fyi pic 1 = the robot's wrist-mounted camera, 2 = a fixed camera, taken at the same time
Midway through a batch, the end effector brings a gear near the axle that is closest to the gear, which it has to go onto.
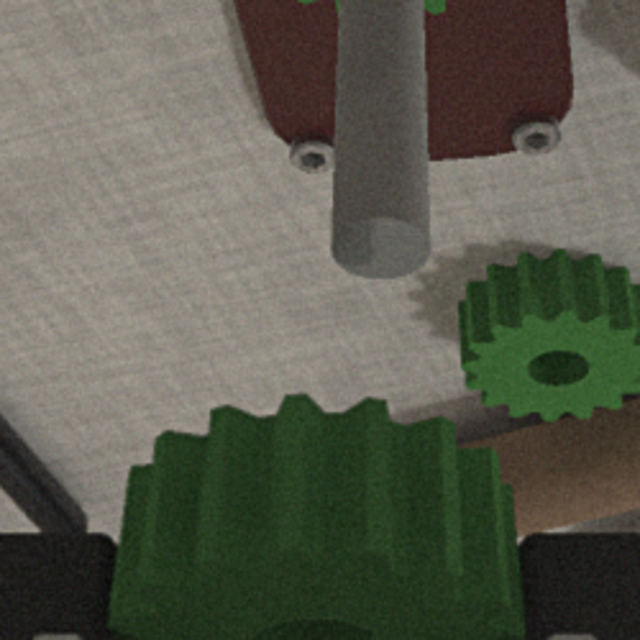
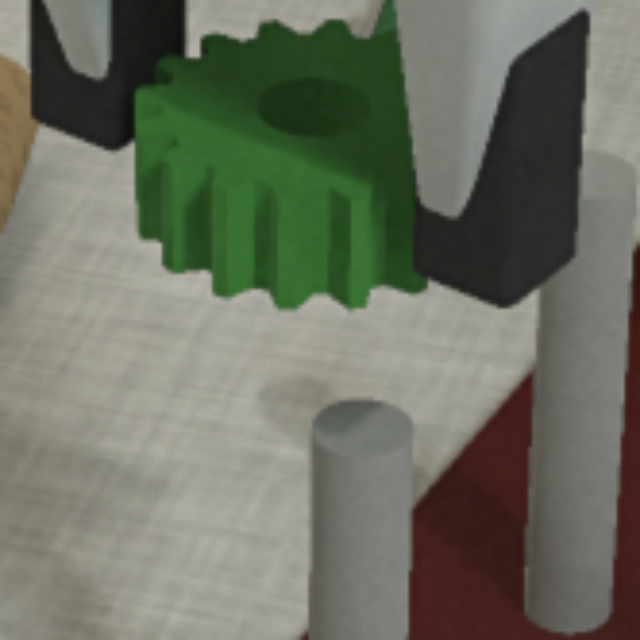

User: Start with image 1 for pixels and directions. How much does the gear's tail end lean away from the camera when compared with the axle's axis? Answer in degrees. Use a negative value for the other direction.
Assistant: 0

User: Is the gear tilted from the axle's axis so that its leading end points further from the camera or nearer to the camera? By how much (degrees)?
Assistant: 0°

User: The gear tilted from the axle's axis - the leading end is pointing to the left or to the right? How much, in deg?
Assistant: 1° left

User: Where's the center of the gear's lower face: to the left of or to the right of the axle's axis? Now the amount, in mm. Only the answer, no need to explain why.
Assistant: 4.4 mm left

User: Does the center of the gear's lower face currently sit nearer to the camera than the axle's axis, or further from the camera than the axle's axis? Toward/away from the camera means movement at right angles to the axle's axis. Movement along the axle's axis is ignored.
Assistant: further

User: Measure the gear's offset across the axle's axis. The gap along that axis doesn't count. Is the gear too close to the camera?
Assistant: No.
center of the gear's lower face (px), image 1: (319, 498)
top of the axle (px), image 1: (380, 249)
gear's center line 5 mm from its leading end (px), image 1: (318, 570)
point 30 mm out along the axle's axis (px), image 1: (380, 639)
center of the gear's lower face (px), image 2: (311, 213)
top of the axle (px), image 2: (362, 427)
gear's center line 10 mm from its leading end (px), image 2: (312, 107)
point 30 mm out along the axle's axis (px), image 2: (369, 116)
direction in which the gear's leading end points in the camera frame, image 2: [0.00, 0.84, 0.54]
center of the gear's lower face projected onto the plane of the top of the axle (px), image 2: (308, 417)
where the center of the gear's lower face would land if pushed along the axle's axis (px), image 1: (328, 259)

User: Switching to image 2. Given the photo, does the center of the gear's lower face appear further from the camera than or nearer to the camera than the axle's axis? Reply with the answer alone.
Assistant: further

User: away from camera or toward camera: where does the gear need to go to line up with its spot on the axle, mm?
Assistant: toward camera, 1.3 mm
